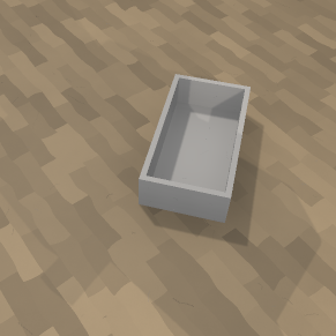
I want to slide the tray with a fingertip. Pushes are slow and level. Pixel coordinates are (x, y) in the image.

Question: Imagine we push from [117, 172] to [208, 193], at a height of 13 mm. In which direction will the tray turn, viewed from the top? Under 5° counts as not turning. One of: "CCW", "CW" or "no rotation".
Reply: CCW
